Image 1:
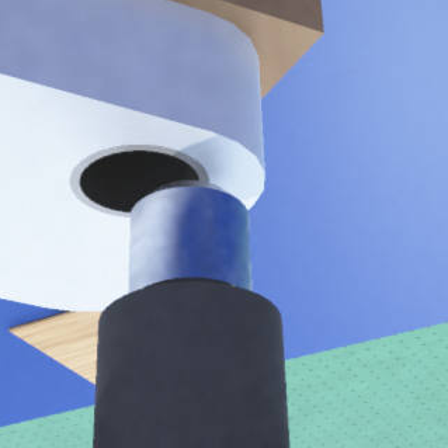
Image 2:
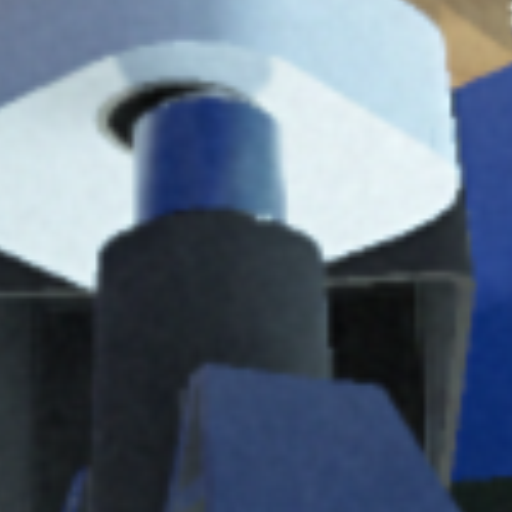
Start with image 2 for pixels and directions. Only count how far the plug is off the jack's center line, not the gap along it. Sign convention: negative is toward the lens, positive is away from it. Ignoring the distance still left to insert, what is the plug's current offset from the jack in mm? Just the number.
-4.9
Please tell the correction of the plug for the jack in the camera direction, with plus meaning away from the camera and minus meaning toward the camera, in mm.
+4.9 mm
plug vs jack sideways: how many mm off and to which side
2.4 mm, right
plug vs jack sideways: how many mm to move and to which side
2.4 mm, left
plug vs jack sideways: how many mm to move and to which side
2.4 mm, left
